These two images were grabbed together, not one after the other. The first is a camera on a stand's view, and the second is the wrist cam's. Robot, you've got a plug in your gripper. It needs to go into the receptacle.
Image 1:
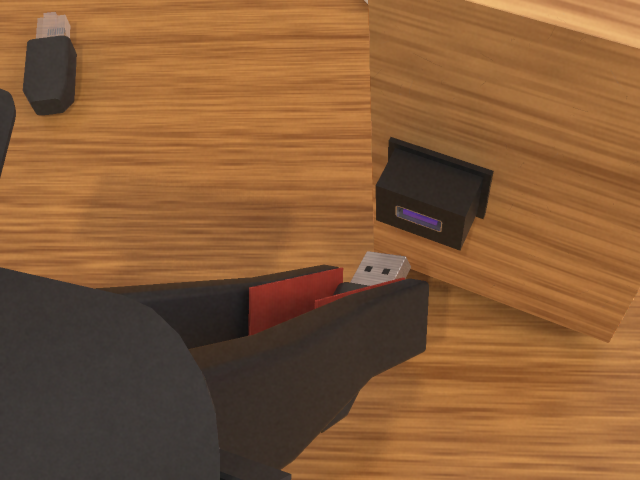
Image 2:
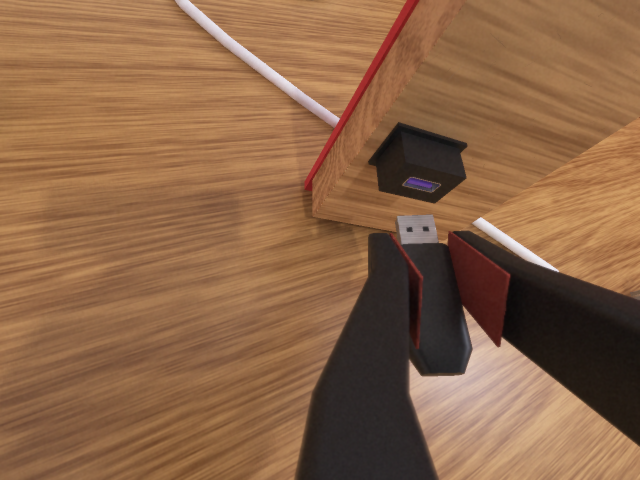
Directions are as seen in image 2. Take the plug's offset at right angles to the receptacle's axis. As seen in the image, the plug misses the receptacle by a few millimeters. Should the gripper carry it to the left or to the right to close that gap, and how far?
To the right, 4.5 mm
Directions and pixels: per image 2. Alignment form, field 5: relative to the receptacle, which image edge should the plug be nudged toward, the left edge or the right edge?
Right edge
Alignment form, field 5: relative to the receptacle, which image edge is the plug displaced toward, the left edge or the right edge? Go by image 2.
Left edge
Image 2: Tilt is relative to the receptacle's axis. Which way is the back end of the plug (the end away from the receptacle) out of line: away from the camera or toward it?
Toward it
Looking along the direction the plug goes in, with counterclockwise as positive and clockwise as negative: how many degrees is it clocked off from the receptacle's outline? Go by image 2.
23°
